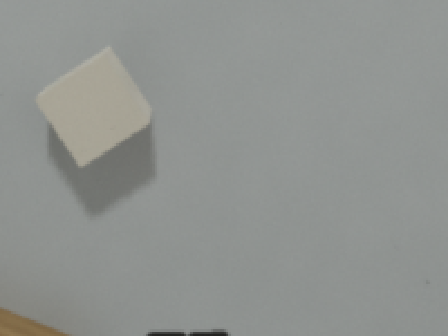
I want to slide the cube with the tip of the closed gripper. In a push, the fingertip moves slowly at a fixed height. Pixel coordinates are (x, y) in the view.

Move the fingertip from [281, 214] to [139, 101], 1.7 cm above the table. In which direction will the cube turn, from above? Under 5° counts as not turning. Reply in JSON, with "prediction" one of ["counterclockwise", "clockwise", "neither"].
{"prediction": "counterclockwise"}
